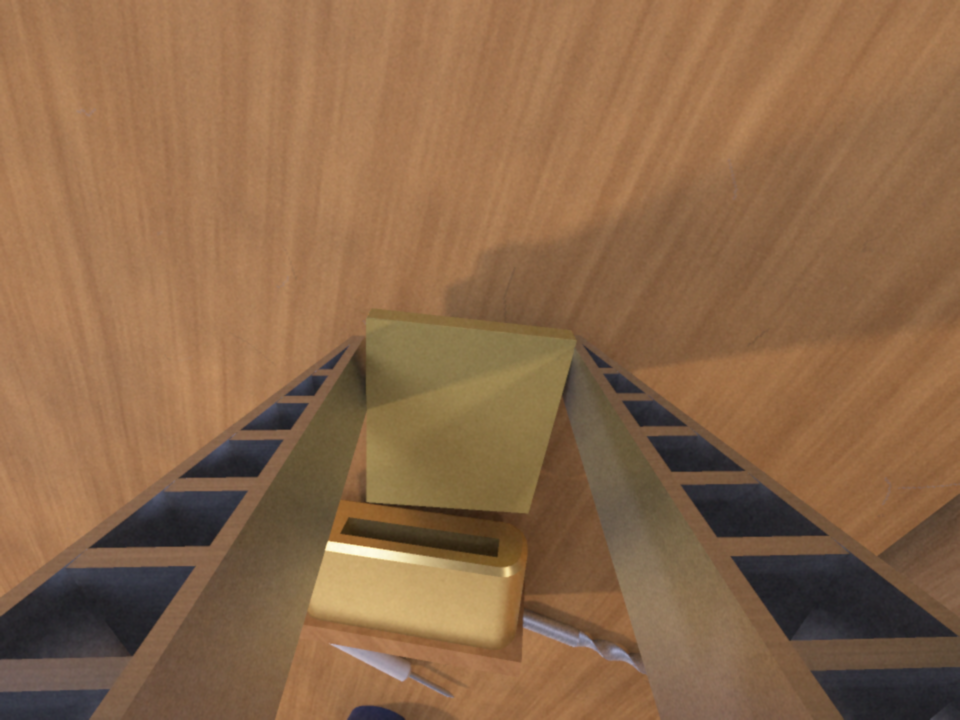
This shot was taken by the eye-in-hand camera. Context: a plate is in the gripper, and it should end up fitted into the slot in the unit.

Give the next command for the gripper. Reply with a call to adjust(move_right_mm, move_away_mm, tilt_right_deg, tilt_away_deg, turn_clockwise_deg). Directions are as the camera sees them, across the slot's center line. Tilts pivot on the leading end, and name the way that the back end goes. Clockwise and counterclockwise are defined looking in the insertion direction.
adjust(-10.1, -2.7, -5, 1, 9)
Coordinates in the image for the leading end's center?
x=449, y=500
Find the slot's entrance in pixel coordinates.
x=419, y=536
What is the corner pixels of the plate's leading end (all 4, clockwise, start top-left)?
x=370, y=487, x=525, y=499, x=528, y=513, x=366, y=502
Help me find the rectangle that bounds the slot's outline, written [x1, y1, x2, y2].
[339, 517, 499, 557]
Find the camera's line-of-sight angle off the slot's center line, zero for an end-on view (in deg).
38
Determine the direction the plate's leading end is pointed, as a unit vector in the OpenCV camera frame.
[-0.13, 0.86, 0.49]
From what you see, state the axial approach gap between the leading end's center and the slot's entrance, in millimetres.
13.4
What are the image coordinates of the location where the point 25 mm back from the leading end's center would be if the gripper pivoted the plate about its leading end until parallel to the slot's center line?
x=449, y=442
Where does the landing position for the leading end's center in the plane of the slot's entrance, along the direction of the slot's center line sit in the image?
x=449, y=527
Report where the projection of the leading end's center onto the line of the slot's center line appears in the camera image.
x=418, y=509
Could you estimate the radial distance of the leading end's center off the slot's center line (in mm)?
10.4
